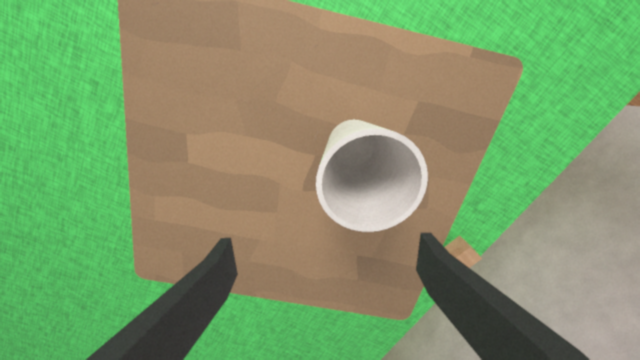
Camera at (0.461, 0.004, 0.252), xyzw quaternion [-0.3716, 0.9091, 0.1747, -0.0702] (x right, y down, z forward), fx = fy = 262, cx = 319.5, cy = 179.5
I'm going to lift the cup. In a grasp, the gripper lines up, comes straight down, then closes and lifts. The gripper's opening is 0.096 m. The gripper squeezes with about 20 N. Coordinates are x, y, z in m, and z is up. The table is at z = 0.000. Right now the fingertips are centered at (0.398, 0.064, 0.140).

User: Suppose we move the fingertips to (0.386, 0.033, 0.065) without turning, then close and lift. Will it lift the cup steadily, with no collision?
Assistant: Yes
